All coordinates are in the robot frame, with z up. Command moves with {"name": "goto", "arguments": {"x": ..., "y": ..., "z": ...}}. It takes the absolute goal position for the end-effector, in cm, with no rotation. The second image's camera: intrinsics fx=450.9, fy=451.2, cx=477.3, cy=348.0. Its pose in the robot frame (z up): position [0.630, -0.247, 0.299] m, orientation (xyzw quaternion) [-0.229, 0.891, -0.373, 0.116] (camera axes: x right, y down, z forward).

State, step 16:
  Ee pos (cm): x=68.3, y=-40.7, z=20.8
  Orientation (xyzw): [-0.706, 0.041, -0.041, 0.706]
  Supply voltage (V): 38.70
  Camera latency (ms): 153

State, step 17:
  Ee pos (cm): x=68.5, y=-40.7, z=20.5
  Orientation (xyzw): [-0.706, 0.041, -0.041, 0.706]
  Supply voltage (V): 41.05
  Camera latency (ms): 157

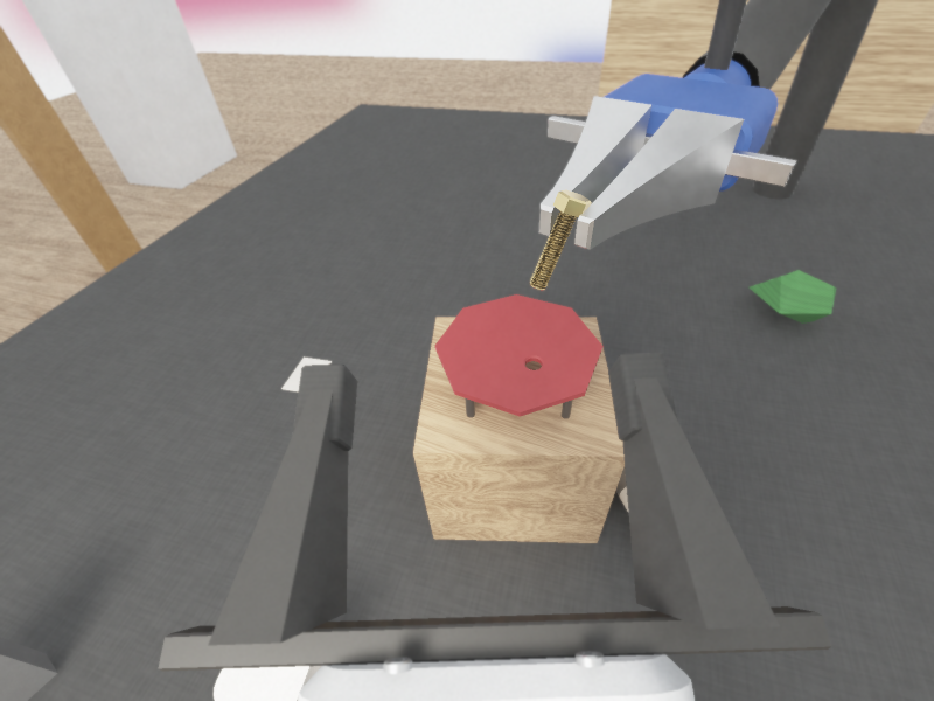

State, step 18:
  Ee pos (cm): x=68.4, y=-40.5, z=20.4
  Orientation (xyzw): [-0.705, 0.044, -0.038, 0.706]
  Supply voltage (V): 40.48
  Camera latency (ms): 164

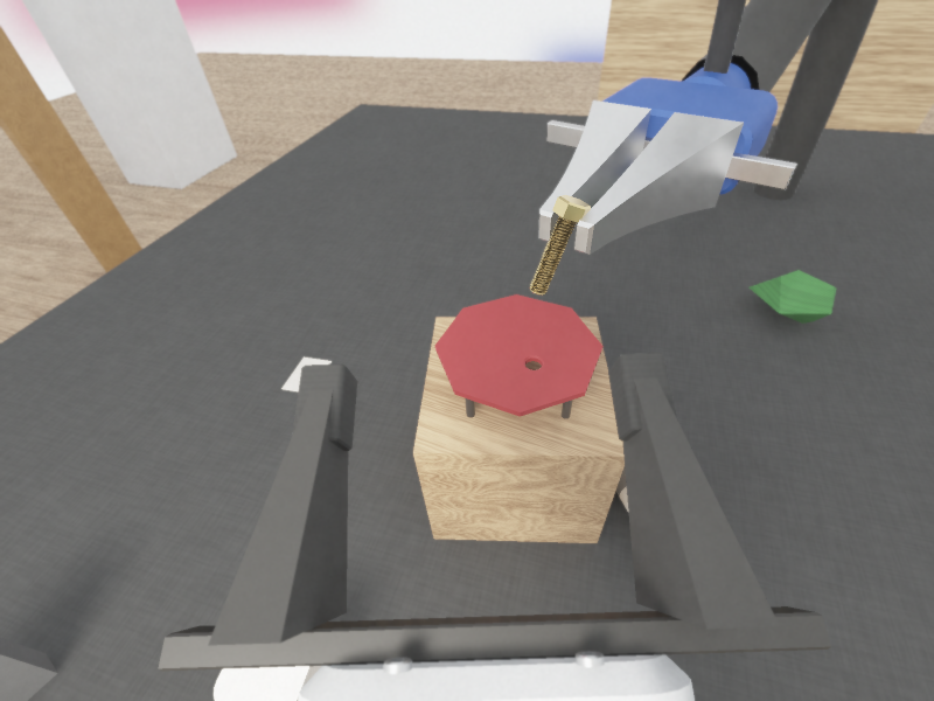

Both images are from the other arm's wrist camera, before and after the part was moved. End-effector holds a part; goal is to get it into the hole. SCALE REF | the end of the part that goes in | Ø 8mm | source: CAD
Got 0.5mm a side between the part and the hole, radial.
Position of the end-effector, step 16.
x=68.3, y=-40.7, z=20.8
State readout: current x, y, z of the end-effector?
x=68.4, y=-40.5, z=20.4
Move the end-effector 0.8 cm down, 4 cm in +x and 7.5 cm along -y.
{"name": "goto", "arguments": {"x": 72.4, "y": -48.0, "z": 19.6}}
